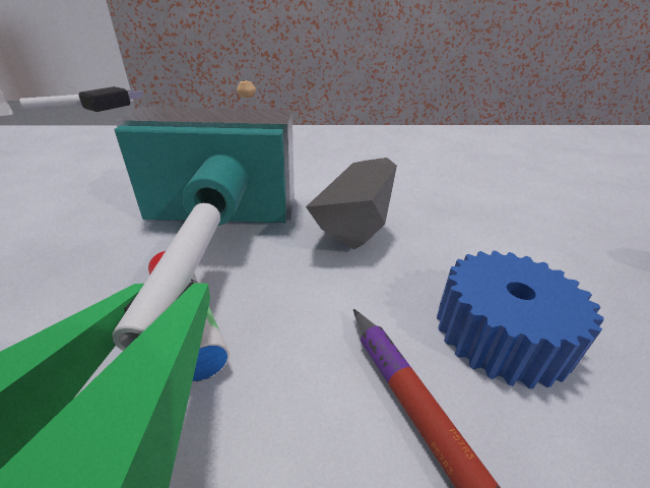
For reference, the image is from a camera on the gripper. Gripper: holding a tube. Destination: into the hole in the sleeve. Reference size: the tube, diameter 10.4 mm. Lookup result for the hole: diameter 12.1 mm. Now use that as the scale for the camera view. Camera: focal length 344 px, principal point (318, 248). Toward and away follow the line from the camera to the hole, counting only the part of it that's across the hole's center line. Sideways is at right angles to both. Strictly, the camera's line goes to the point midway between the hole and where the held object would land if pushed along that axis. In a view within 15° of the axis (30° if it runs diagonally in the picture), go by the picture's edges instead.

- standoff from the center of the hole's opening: 5 mm
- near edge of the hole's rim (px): (215, 191)

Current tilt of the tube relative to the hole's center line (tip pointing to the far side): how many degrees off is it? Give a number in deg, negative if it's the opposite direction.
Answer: 0.0

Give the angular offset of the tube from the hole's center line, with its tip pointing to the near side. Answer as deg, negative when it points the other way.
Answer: 0.0
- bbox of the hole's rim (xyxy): [193, 189, 224, 217]
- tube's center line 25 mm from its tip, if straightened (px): (184, 254)
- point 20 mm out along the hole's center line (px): (192, 231)
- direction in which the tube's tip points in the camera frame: [0.02, -0.57, 0.82]

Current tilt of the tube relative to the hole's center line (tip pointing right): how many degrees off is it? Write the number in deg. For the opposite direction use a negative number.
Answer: 0.0
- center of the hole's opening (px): (209, 203)
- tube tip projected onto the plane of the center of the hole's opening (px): (210, 209)

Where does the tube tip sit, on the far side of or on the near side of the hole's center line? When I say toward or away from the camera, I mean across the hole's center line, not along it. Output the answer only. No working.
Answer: far side

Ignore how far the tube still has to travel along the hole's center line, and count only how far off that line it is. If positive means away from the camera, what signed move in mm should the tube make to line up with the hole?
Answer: -2 mm

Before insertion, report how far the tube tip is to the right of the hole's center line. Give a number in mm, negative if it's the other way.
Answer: 1

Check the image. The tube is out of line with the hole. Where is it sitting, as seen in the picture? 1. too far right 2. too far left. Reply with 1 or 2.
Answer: 1
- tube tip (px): (206, 215)
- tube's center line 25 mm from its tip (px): (184, 254)
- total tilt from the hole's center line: 0.0 deg
